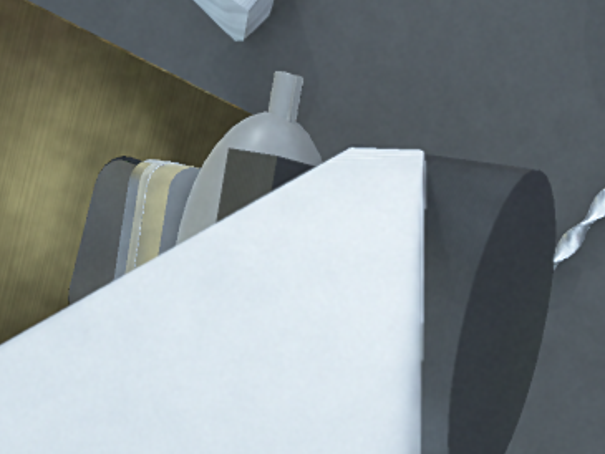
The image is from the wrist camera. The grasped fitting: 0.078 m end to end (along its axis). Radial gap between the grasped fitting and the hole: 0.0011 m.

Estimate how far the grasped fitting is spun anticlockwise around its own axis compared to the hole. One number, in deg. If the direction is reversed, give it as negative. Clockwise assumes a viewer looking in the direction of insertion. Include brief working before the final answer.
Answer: Across its tip, its midline runs from x=163, y=288 to x=179, y=188
Matched to the hole, that would run from x=159, y=287 to x=183, y=189
So it's rolled about 5° anticlockwise
Final answer: 5
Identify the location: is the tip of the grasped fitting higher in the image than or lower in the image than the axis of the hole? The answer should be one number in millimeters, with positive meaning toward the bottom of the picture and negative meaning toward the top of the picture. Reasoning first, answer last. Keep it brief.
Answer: Tip at x=171, y=238, hole at x=147, y=249
Gap along the axis ≈ 4.0 mm
Pushed straight in, it lands at x=153, y=233
Its miss has a component of 17.7 px toward the top of the picture
Scale that way ≈ 5.63 px/mm
Offset = 17.7 / 5.63 = 3.1 mm
Final answer: -3.1
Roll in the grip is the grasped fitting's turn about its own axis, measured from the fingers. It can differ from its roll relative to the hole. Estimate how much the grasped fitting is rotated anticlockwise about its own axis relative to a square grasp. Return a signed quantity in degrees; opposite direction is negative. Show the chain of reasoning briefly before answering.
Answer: Across its tip, its midline runs from x=163, y=288 to x=179, y=188
Square in the fingers, that would run from x=183, y=286 to x=159, y=188
So it's rolled about 24° clockwise
Final answer: -24
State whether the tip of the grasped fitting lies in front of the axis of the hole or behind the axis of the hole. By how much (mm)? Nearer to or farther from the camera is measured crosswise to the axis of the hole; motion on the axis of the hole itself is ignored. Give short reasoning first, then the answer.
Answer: Tip at x=171, y=238, hole at x=147, y=249
Gap along the axis ≈ 4.0 mm
Pushed straight in, it lands at x=153, y=233
Its miss has a component of 1.7 px away from the viewer
Scale that way ≈ 4.12 px/mm
Offset = 1.7 / 4.12 = 0.4 mm
Final answer: 0.4 mm behind
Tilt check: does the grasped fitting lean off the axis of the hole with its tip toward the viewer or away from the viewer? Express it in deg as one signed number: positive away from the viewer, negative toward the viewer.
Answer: 20
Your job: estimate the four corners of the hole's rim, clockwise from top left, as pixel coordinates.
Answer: x=106, y=153, x=216, y=190, x=181, y=329, x=65, y=319
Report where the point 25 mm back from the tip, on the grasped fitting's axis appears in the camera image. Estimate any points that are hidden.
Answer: x=252, y=263
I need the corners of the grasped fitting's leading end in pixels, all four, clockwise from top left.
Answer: x=129, y=177, x=225, y=197, x=209, y=293, x=113, y=282
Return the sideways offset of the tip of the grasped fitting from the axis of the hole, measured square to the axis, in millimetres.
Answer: 3.2
